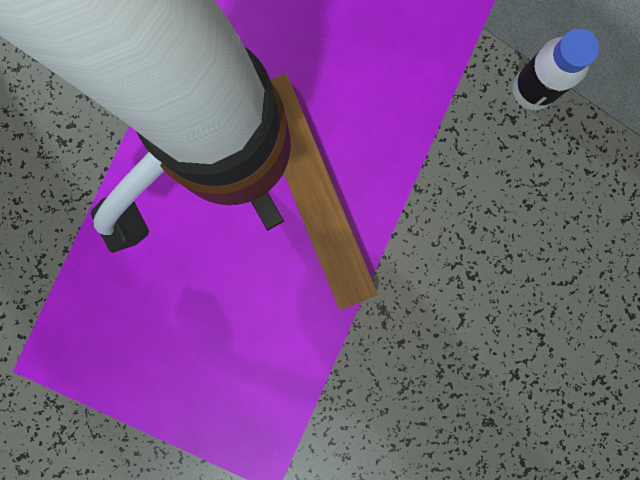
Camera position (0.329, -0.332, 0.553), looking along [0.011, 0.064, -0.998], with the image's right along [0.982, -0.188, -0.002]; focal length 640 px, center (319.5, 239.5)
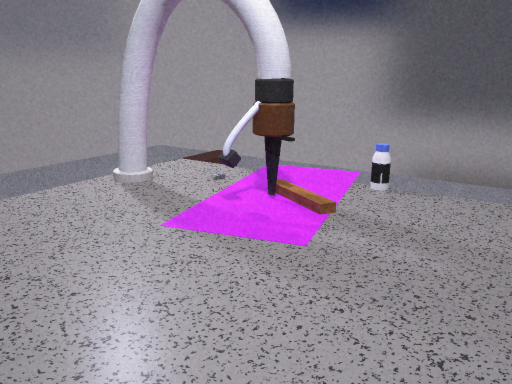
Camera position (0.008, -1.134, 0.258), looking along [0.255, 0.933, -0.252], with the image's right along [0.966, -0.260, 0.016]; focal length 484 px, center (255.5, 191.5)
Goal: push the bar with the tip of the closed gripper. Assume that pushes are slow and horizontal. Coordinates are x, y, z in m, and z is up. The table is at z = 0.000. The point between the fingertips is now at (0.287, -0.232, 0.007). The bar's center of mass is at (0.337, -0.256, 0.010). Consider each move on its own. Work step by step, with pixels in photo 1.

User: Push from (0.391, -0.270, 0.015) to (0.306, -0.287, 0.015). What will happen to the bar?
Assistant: Center of mass: (312, 192)
Path: (378, 196) to (284, 234)
Looking along the push, its line passes 0.025 m left of the center of mass.
Pushing on the left turns it clockwise.
Answer: It slides, and turns clockwise by about 30° (seen from above).

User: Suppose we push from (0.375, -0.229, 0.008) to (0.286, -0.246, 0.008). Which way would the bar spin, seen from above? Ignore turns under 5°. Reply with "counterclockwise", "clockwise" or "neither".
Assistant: Center of mass: (312, 192)
Path: (350, 153) to (253, 192)
Looking along the push, its line passes 0.019 m right of the center of mass.
Pushing on the right turns it counterclockwise.
Answer: counterclockwise

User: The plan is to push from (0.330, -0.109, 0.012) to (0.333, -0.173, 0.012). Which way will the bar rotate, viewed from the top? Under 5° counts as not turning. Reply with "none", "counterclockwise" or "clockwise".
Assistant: Center of mass: (312, 192)
Path: (273, 27) to (290, 98)
Looking along the push, its line passes 0.001 m right of the center of mass.
That leaves almost no lever to turn it.
Answer: none
